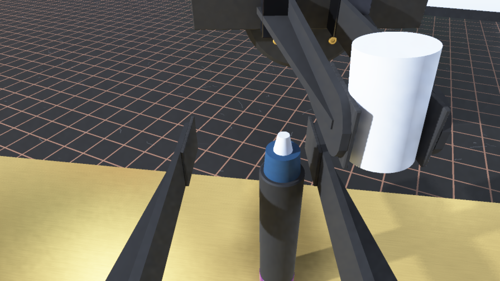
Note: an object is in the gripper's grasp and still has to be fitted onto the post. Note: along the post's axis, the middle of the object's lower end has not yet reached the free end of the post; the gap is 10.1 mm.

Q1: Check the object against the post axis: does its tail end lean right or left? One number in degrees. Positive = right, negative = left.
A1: -5
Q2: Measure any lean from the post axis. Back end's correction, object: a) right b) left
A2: a
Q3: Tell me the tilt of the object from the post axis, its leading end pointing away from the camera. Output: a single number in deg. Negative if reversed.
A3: -1
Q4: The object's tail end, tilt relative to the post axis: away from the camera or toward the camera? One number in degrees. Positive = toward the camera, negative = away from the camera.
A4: -1
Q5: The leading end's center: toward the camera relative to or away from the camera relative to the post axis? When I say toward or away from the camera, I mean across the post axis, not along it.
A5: toward
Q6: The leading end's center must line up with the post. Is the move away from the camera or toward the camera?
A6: away
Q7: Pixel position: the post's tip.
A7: (283, 134)
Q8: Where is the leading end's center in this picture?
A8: (377, 152)
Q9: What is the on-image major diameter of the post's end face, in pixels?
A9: 12 px
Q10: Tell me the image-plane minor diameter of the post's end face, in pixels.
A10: 7 px
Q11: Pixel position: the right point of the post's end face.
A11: (289, 135)
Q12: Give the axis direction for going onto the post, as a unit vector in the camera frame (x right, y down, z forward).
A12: [0.02, 0.80, 0.60]
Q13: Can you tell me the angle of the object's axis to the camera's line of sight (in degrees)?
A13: 55 deg
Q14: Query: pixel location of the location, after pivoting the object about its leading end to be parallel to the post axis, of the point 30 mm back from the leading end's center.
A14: (405, 53)
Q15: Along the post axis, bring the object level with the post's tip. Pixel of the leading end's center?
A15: (371, 177)
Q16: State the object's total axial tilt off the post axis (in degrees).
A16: 5 deg
